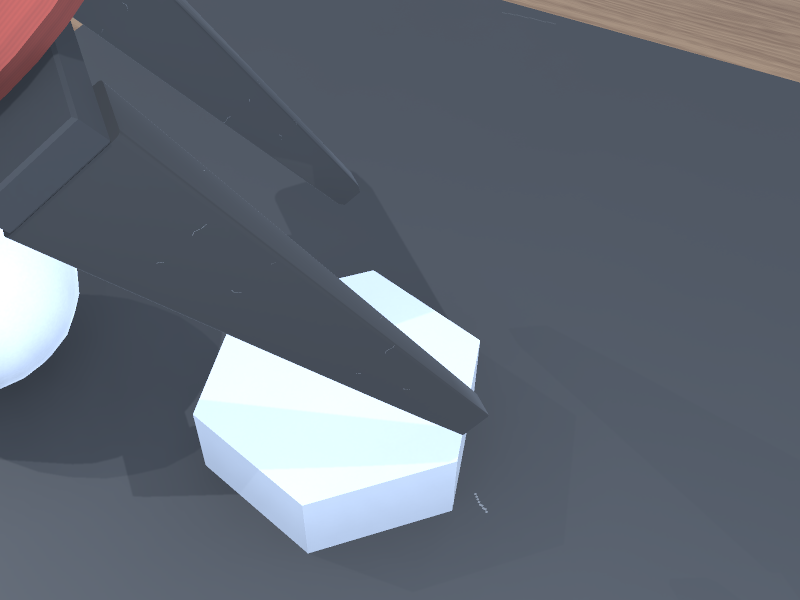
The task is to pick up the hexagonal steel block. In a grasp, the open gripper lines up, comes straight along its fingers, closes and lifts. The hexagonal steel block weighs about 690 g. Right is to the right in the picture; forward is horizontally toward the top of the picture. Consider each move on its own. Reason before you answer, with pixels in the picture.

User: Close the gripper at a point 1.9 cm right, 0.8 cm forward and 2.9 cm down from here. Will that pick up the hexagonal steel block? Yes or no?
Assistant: Open fingertips: (419, 255) and (533, 448)
Their height above the table: 1.6 cm
Way in: clear.
The fingers overlap it by 1.2 cm from their tips.
They meet a corner or a slope.
That's too steep for friction to hold.
Answer: No

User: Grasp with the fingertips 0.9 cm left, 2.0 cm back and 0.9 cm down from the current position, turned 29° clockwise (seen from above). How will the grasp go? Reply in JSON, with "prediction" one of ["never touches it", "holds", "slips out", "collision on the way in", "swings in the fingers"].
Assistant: Open fingertips: (342, 515) and (386, 269)
Their height above the table: 3.7 cm
Way in: clear.
Between the pads: nothing. They close 1.4 cm short of it.
Answer: {"prediction": "never touches it"}
